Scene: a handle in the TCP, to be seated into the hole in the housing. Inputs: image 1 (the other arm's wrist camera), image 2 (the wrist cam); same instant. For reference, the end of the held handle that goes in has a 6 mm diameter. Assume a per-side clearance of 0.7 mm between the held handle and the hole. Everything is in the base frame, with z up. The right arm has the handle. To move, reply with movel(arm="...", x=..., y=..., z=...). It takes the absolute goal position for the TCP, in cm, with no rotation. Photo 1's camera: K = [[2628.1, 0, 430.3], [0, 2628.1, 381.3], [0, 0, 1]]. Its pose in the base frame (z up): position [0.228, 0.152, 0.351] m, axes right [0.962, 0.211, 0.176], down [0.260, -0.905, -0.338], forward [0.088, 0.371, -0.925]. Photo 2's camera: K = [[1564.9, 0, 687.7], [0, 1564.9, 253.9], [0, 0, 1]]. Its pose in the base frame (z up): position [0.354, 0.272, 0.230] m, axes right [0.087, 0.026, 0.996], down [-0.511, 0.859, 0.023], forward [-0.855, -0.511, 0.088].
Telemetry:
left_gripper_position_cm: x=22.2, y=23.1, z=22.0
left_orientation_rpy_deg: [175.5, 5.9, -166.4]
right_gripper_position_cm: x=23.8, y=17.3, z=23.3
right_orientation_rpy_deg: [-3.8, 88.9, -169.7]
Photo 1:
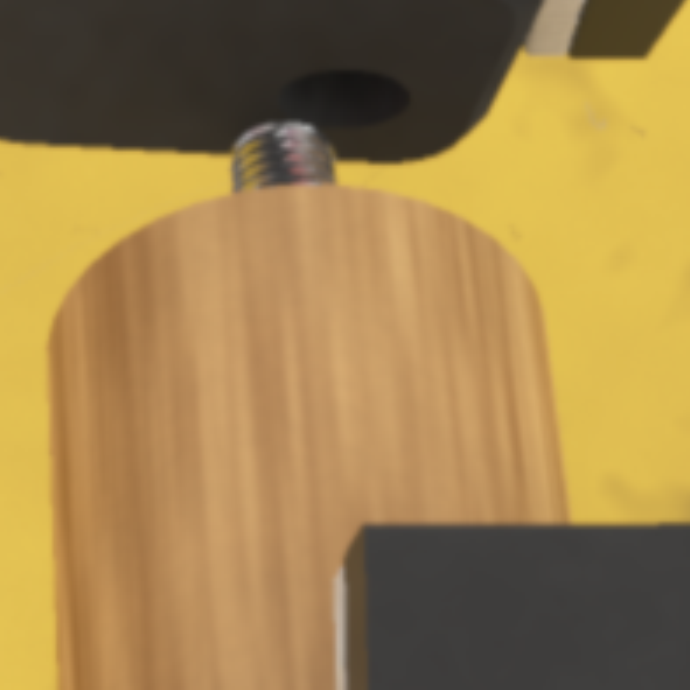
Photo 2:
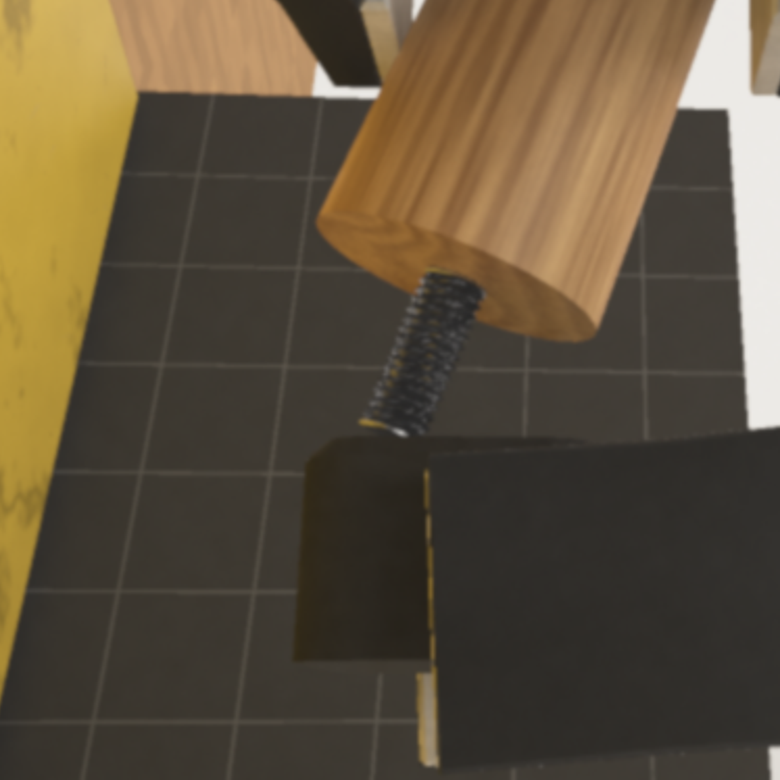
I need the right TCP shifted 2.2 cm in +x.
movel(arm="right", x=26.0, y=17.3, z=23.3)

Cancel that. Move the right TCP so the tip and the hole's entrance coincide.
movel(arm="right", x=24.0, y=17.5, z=23.7)
